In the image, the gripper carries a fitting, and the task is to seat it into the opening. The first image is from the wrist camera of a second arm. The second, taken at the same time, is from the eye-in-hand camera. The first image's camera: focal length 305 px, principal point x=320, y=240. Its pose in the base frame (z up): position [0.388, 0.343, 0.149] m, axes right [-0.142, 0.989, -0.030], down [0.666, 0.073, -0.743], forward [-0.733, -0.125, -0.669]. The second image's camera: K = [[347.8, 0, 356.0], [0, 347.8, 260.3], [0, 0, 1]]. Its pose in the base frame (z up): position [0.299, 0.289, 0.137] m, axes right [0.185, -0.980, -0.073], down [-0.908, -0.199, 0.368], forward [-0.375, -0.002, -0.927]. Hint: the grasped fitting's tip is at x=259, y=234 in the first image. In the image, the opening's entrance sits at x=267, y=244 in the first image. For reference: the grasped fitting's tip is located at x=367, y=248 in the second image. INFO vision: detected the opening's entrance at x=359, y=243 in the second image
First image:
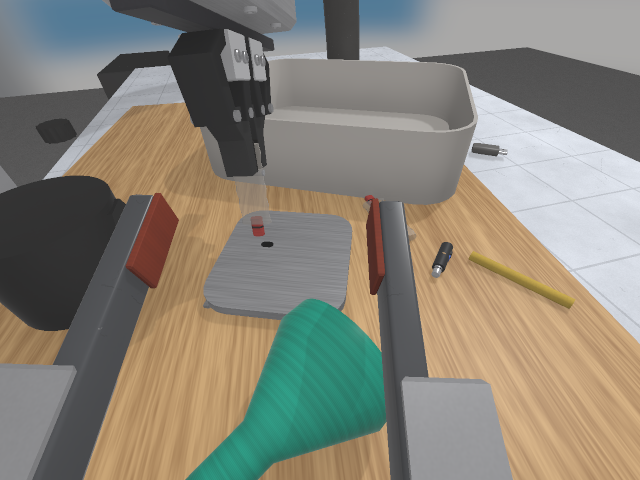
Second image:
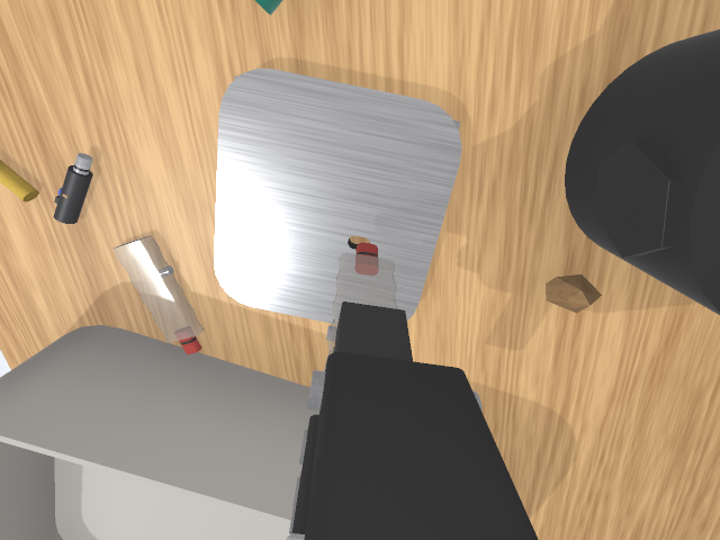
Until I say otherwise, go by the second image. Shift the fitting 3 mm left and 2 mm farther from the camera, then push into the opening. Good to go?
Not yet. Tilt the fitting's rear end 4° left and 15° closer to the camera, pivoting on its leading end. Then make that move, and slide it straight in.

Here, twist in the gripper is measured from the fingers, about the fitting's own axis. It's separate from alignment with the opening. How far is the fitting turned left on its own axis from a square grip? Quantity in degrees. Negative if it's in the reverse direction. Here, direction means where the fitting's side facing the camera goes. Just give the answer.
0
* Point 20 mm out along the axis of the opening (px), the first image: x=262, y=217
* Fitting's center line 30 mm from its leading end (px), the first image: x=250, y=184
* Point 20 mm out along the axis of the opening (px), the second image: x=354, y=265
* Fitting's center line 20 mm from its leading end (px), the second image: x=366, y=291
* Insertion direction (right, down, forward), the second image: [0.07, -0.37, 0.93]
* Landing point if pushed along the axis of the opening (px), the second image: x=368, y=239
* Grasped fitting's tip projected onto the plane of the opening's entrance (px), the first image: x=261, y=246

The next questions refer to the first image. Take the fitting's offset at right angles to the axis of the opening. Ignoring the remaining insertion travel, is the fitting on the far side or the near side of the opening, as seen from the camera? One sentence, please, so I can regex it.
It is on the near side.
